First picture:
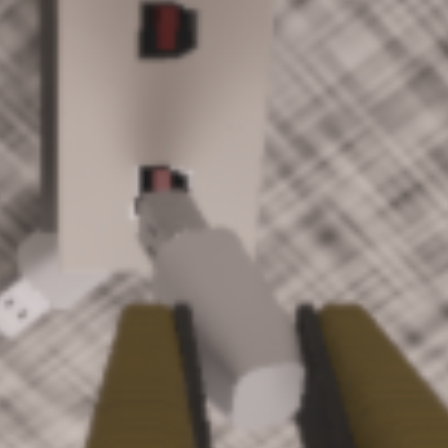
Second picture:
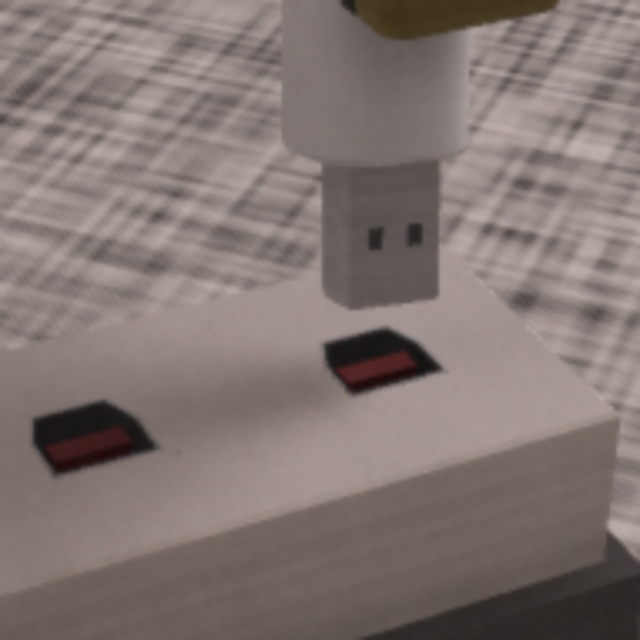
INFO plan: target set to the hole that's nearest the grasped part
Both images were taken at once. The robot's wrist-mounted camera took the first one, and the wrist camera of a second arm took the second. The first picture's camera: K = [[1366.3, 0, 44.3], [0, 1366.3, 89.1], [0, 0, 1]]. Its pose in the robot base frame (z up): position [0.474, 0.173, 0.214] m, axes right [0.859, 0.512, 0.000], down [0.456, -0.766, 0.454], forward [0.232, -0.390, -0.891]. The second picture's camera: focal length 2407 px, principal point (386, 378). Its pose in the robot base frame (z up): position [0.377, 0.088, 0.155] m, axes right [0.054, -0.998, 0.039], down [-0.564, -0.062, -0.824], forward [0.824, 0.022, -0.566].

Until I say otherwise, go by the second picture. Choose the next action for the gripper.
Tilt the grasped part's rear end 17° to the near side, pivoting on its tip. Move the grasped part 1 mm right and 1 mm to the far side. Then push it straight in.
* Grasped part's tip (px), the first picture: (162, 211)
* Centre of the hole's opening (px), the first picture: (162, 191)
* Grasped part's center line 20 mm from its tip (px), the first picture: (216, 305)
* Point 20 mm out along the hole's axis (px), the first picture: (174, 270)
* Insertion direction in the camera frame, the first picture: [0.00, -0.45, 0.89]
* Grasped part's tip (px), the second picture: (372, 295)
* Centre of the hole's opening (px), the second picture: (376, 359)
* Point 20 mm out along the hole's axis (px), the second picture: (386, 148)
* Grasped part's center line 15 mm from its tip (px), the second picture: (374, 112)
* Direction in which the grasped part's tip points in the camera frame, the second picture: [-0.01, 0.96, 0.29]
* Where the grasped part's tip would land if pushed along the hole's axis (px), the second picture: (369, 364)
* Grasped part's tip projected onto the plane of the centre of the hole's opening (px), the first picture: (159, 186)

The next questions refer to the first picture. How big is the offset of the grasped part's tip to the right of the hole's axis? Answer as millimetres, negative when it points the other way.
0

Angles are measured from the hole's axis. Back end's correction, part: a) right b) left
b

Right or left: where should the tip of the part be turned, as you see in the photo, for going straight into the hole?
right
